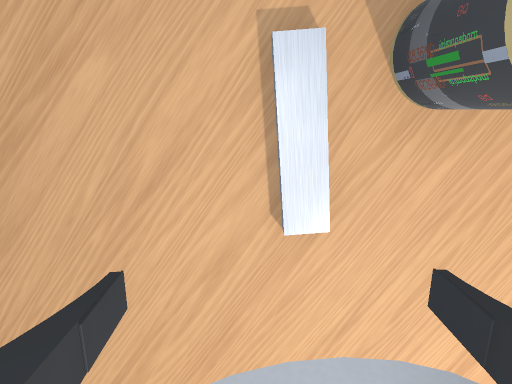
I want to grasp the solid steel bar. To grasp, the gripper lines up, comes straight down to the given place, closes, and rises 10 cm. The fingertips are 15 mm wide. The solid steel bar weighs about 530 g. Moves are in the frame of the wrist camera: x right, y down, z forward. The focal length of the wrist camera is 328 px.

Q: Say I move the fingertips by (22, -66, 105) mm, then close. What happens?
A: The fingers miss it, and close on air.
